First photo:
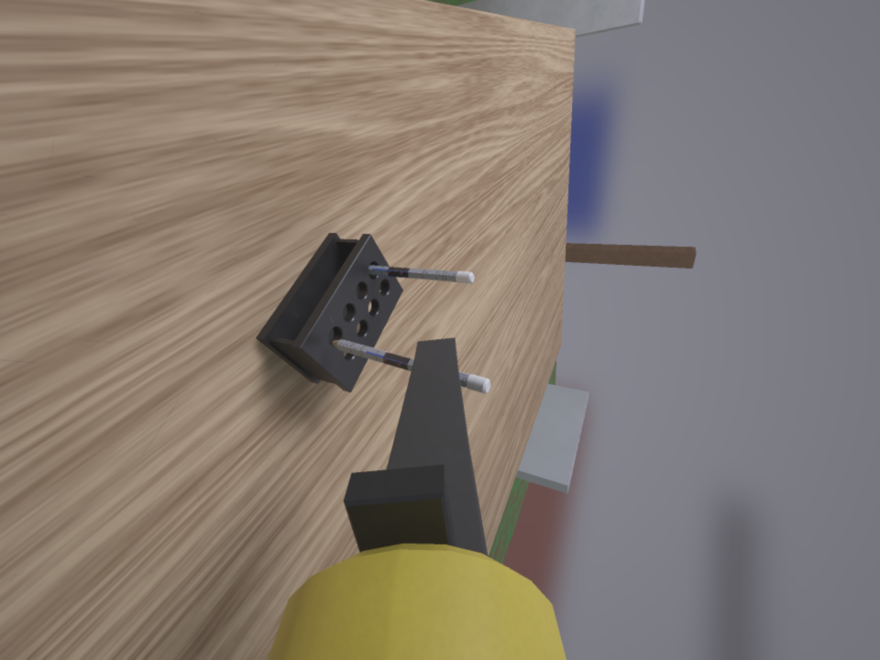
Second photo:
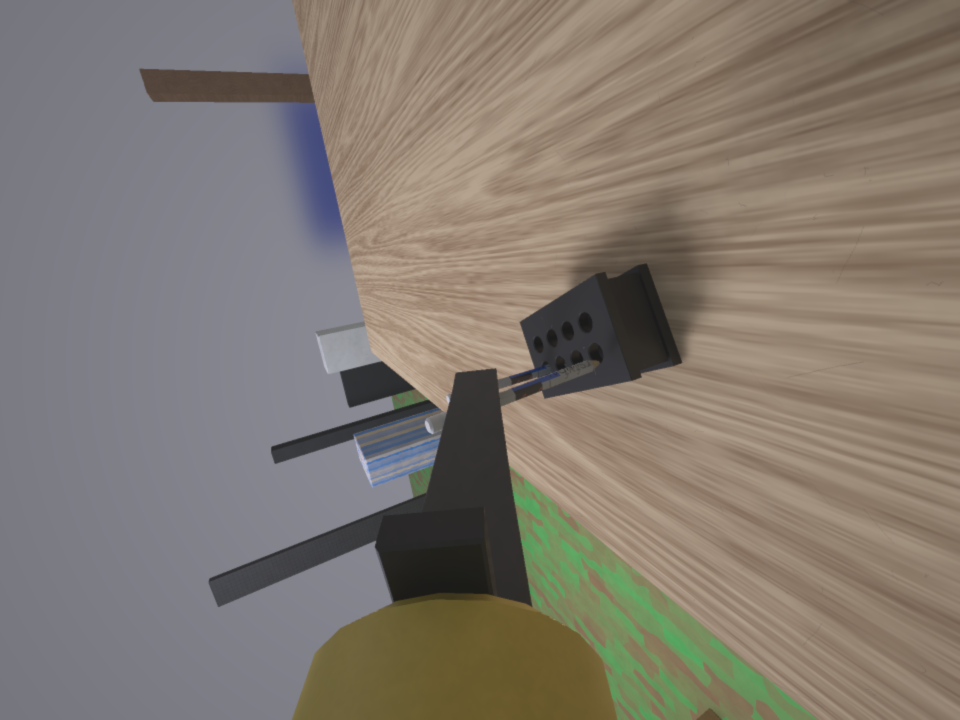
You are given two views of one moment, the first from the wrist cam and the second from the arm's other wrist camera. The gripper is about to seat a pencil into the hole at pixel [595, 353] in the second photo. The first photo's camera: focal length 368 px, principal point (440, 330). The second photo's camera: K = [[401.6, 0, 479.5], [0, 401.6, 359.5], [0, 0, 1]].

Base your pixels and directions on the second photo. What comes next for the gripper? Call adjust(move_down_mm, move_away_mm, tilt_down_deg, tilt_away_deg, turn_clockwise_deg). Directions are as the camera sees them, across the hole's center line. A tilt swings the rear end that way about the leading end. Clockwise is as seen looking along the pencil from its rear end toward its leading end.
adjust(-5.2, 6.8, -2, 5, 0)

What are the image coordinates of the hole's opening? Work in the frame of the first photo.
(335, 336)

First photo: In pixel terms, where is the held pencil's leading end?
(330, 341)

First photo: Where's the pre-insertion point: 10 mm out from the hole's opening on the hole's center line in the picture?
(348, 338)

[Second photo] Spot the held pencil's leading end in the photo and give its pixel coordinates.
(600, 361)

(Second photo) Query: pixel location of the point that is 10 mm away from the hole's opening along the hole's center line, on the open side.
(581, 357)

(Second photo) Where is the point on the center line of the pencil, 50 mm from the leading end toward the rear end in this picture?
(527, 389)

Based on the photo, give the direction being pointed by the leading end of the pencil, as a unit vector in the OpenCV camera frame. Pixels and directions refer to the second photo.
[0.84, -0.26, 0.47]

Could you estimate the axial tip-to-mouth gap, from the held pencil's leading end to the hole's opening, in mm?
4 mm

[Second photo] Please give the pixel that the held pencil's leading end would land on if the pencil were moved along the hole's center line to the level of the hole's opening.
(606, 359)

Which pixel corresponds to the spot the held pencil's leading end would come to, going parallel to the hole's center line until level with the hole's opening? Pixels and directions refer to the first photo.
(326, 340)

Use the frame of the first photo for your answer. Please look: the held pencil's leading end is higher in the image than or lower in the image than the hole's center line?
lower

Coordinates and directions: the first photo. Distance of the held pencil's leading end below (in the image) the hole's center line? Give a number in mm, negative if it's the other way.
4
